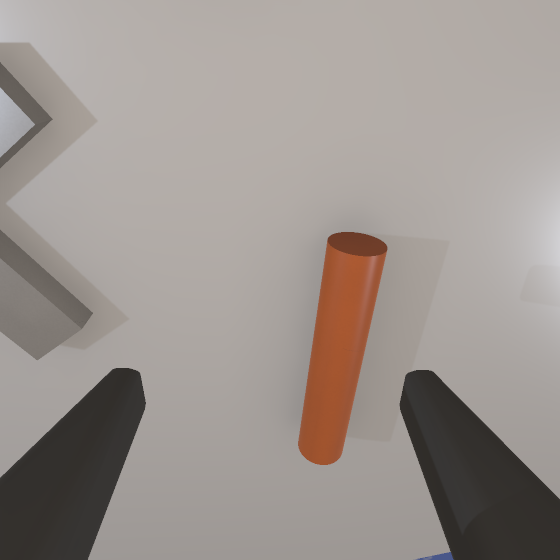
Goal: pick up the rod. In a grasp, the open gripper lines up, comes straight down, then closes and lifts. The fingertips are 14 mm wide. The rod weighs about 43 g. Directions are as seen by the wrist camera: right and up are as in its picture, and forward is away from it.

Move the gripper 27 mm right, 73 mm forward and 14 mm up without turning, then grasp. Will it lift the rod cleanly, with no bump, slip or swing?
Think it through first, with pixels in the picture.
Open fingertips: (265, 308) and (414, 309)
Their height above the table: 14 mm
Way in: clear.
The fingers overlap it by 9 mm from their tips.
Width at the pads: 22 mm
Once gripped, the pads press on it about 15° from head-on.
Weight: about 43 g
Center of mass: (336, 359), 28 mm horizontally from the middle of where it's gripped
The pads can hold that.
Answer: Yes

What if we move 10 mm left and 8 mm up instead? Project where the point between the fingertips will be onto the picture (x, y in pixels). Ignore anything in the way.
(233, 355)

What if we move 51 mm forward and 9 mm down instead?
(275, 377)

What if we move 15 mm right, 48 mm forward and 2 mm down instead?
(318, 360)

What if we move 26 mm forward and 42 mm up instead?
(274, 226)
